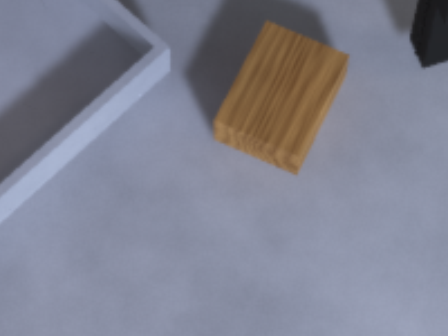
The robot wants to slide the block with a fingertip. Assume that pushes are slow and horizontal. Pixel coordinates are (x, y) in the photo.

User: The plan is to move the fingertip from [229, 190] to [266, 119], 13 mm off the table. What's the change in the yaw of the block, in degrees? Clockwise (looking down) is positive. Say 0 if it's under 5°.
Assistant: 0
